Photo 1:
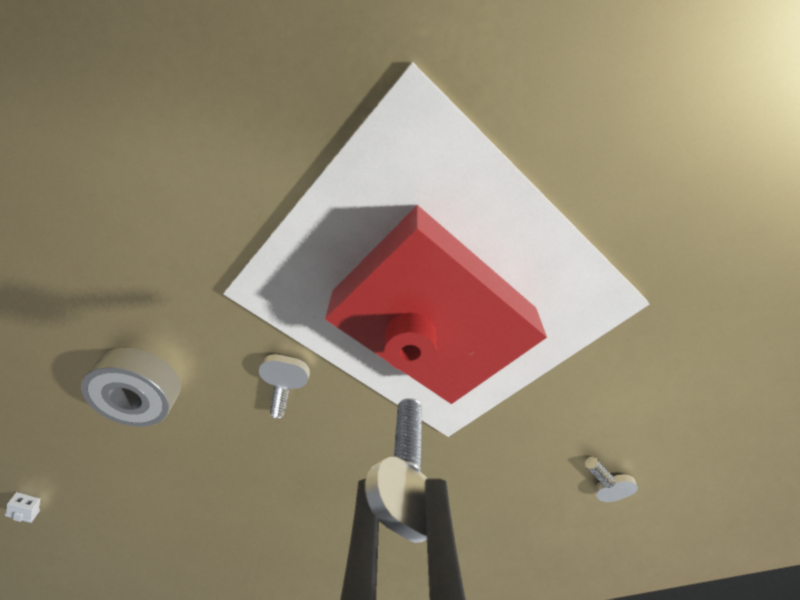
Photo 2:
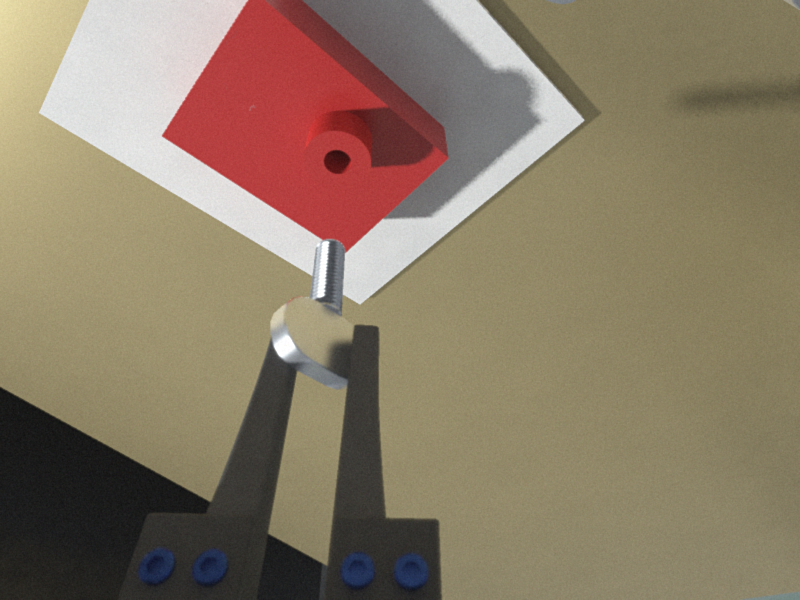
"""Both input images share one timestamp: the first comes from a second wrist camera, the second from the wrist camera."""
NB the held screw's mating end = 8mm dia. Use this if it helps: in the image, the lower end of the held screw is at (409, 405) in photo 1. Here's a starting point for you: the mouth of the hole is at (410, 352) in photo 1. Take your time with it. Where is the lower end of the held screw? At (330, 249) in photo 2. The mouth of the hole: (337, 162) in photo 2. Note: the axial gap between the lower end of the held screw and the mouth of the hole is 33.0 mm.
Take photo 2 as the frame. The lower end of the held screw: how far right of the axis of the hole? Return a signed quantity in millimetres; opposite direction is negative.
+1.3

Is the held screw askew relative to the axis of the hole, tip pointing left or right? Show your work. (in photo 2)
Tip at (330, 249)
30 mm back along its center line: (323, 334)
If it were straight, that would be at (319, 335)
The difference has a component of 3.5 px right
At about 4.45 px/mm, that's 3.5 / 4.45 = 0.8 mm
Its tail end leans asin(0.8 / 30) = 2° that way, so its tip points left
Final answer: Left

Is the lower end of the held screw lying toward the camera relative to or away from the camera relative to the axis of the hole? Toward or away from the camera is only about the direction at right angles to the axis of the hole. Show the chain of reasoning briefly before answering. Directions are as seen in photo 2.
Photo 2: tip at (330, 249), hole at (337, 162)
Photo 1: tip at (409, 405), hole at (410, 352)
Let g be the gap along the axis, d the offset away from photo 2's camera, and s the offset to the right in photo 2
s ≈ 1.3 mm
In photo 2 it looks 22.7 mm out along the axis: 0.52 g + 0.85 d - 0.01 s = 22.7
In photo 1 it looks 17.0 mm out along the axis: 0.66 g - 0.73 d - 0.14 s = 17.0
Solving: g = 33.2 mm, d = 6.4 mm
Final answer: Away
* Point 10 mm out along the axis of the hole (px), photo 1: (410, 370)
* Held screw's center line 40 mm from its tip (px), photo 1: (403, 527)
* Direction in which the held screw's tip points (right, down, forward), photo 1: [0.05, -0.58, 0.82]
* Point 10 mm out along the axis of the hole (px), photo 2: (334, 180)
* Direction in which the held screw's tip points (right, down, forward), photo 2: [-0.04, -0.71, 0.70]
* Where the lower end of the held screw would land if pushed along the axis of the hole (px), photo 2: (339, 181)
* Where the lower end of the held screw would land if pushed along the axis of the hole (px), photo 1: (410, 339)
